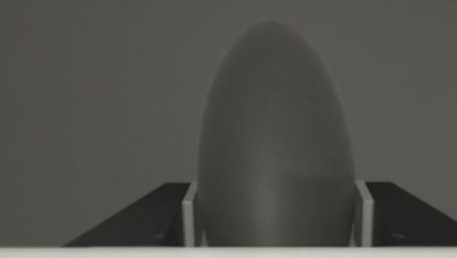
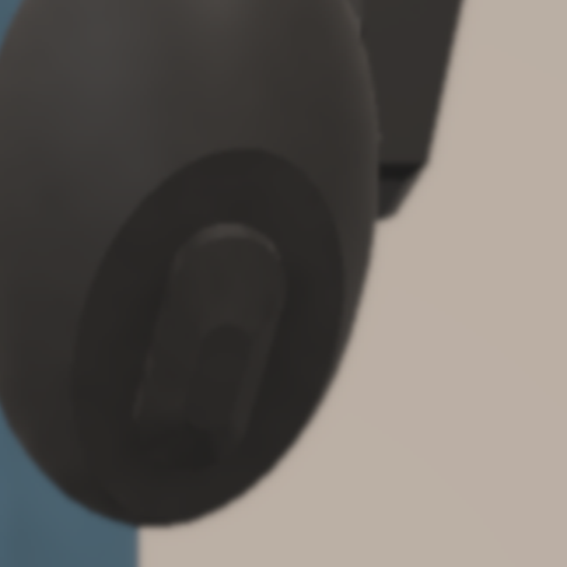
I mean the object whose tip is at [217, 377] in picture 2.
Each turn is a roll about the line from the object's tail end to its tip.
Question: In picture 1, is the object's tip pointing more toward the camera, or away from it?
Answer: Away

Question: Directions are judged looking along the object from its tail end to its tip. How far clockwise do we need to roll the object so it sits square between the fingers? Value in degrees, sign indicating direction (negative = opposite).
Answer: +10

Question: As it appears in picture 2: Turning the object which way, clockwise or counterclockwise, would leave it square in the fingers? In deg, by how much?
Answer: 10 degrees counterclockwise
